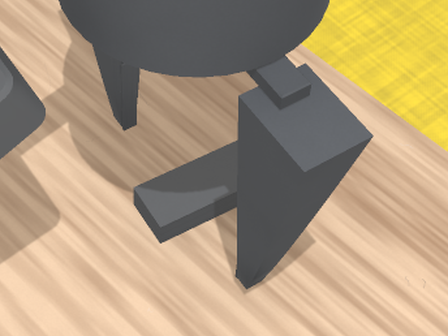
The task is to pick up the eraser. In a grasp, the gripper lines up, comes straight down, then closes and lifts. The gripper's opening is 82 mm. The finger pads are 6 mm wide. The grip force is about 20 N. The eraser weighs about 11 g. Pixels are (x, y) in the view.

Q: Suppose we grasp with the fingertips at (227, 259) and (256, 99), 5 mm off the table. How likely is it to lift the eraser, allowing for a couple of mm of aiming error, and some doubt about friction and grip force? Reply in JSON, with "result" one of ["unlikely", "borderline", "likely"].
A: {"result": "borderline"}
